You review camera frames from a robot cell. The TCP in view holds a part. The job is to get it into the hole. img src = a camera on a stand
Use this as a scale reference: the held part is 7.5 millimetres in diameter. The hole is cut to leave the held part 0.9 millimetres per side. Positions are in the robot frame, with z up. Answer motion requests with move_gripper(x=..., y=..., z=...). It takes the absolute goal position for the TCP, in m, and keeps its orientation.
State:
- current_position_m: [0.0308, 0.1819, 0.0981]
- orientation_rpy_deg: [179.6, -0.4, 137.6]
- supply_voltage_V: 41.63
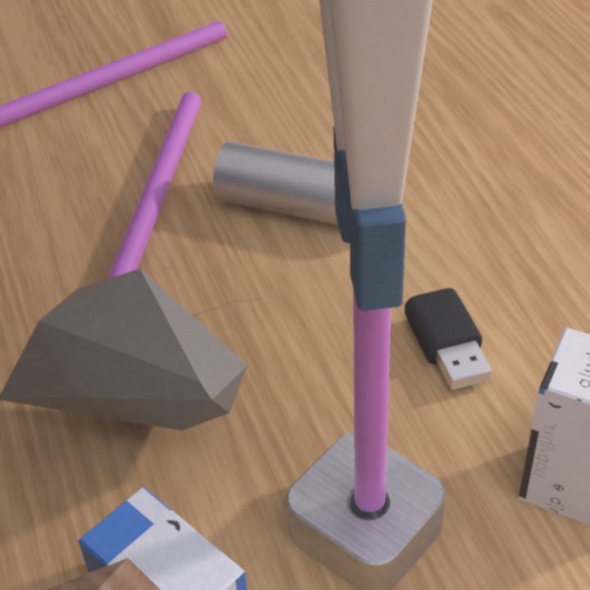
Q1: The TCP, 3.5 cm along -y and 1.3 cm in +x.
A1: move_gripper(x=0.0438, y=0.1469, z=0.0981)
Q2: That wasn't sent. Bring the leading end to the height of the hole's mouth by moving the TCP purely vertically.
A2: move_gripper(x=0.0308, y=0.1819, z=0.0968)
